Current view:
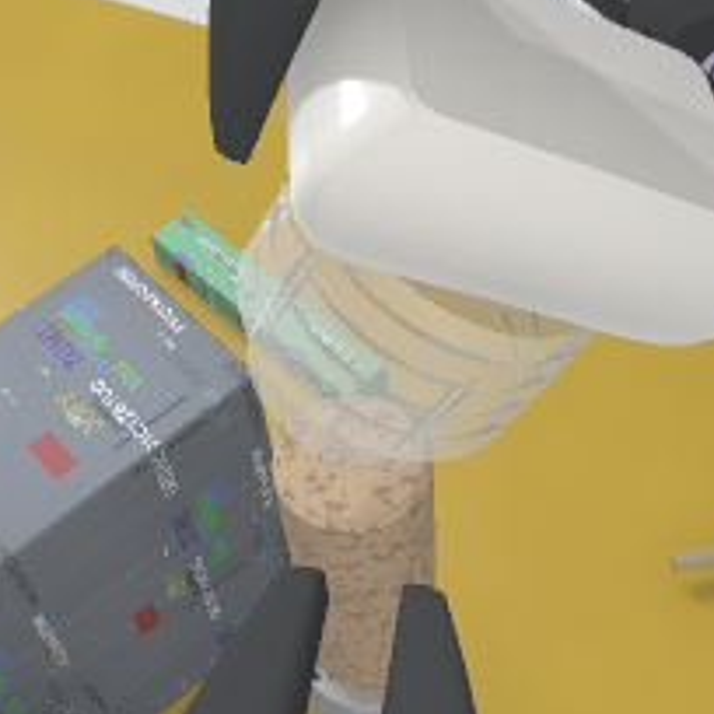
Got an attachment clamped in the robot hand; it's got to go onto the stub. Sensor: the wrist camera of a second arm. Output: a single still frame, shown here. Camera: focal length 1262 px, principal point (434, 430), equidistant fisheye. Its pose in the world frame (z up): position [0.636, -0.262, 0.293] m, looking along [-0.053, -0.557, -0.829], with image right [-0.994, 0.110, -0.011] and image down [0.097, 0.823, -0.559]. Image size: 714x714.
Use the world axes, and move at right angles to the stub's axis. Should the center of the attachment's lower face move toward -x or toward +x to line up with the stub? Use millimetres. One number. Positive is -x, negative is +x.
0.0
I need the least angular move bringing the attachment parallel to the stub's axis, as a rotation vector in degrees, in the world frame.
[1, 29, 0]
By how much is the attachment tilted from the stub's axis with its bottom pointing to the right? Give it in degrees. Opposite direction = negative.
-29
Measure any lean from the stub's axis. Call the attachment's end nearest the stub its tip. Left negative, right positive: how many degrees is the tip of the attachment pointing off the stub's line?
-29°
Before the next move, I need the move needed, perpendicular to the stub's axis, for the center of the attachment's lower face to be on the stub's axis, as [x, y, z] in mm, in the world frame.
[0.0, 0.0, 0.0]
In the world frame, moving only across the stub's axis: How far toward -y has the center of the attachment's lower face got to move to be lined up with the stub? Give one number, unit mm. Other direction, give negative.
0.0
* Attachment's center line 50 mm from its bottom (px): (528, 140)
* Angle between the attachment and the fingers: 20°
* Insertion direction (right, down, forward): [0.01, 0.56, 0.83]
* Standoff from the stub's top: 20.3 mm
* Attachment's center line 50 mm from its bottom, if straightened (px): (312, 112)
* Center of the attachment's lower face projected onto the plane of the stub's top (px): (351, 456)
